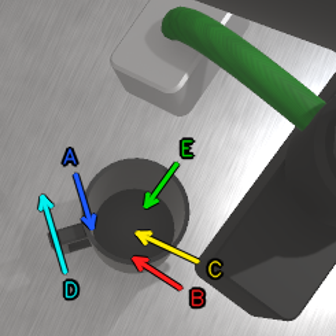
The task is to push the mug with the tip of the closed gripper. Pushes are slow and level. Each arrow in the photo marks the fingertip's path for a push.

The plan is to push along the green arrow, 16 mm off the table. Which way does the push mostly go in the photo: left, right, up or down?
down

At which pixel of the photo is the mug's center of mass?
(127, 224)

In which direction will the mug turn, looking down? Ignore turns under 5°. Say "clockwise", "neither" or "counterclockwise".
neither
